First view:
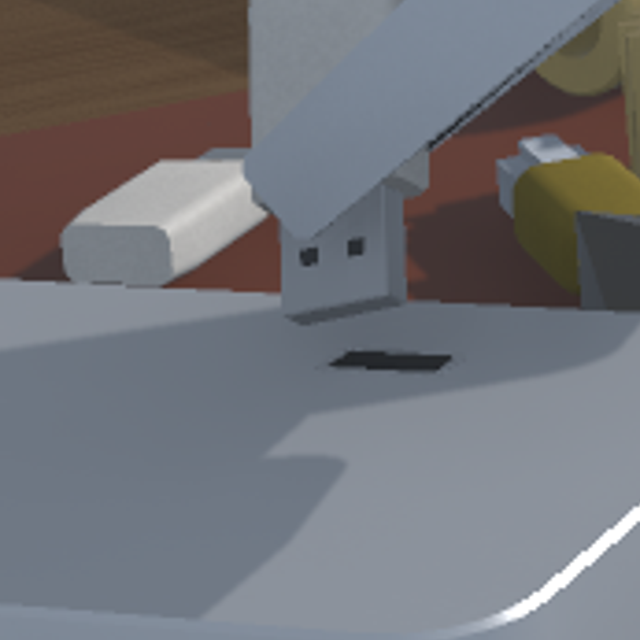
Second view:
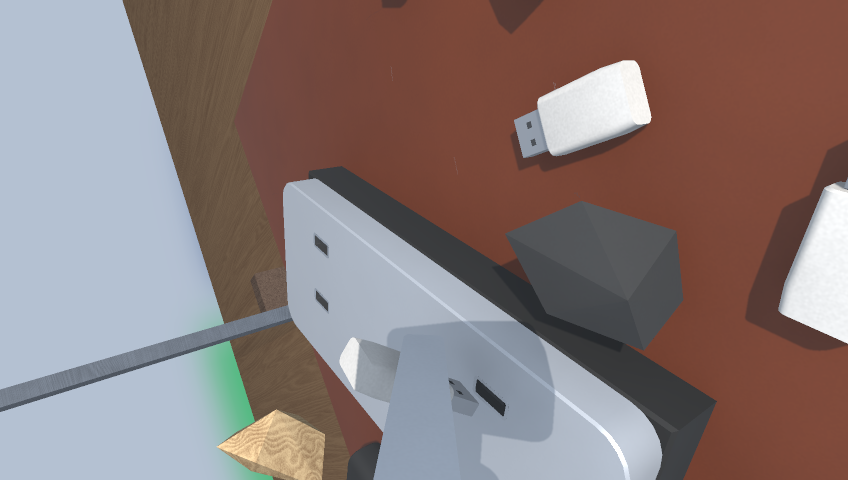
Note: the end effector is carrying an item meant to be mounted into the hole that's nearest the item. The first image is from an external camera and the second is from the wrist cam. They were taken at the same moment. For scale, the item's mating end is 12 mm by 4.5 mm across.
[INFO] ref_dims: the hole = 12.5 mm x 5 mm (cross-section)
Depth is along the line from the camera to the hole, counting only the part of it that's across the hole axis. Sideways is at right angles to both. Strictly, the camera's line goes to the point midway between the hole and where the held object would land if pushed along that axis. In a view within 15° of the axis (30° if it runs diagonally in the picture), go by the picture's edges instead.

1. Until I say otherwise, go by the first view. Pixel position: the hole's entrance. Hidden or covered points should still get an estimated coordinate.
[391, 361]
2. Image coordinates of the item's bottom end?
[344, 311]
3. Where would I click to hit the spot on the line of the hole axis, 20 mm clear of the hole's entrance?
[372, 174]
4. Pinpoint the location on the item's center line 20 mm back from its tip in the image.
[339, 124]
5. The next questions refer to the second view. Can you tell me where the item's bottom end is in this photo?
[465, 398]
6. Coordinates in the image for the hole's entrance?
[490, 397]
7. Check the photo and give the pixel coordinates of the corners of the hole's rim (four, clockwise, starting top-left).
[477, 378], [506, 404], [503, 417], [475, 391]
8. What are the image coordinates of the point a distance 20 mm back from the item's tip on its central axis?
[413, 381]
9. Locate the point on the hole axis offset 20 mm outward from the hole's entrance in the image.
[436, 425]
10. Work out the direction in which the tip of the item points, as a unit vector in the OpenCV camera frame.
[0.76, 0.39, 0.52]
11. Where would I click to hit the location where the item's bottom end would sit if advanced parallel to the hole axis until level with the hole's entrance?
[480, 391]
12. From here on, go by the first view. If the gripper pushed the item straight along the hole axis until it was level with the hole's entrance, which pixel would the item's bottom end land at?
[350, 363]
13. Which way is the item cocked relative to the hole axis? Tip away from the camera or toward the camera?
Toward
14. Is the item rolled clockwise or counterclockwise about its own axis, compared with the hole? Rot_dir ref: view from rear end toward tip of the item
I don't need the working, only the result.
Counterclockwise
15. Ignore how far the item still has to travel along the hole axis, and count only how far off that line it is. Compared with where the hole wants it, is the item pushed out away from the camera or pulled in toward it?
Pushed out
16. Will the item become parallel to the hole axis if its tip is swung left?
No
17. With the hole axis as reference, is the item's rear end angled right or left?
Right
